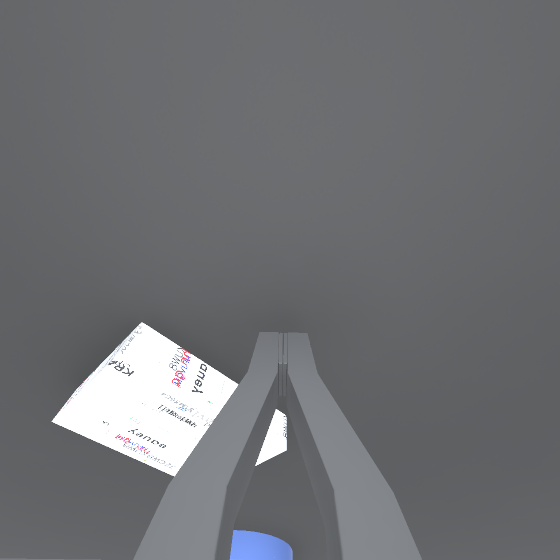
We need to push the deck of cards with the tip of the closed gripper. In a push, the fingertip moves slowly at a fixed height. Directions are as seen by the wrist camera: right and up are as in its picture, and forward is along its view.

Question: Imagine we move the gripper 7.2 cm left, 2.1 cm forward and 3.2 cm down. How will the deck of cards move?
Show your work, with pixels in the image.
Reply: The push goes from (283, 348) to (122, 407).
In the image, it goes mostly left.
The center of mass is at (178, 418). Projected to the push's height, it's at (175, 426).
The push's line passes above the center of mass.
Pushing left, above the center of mass, turns it counterclockwise.
Answer: It slides, and turns counterclockwise by about 45° (seen from above).

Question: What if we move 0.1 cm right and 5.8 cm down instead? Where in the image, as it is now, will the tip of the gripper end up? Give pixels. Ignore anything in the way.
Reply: (285, 505)

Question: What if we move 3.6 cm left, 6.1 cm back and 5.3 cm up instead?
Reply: (48, 101)

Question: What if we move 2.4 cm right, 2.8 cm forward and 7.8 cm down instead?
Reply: (332, 498)

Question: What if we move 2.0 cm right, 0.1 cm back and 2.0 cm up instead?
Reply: (336, 296)

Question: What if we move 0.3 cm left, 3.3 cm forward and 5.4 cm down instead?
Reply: (275, 440)
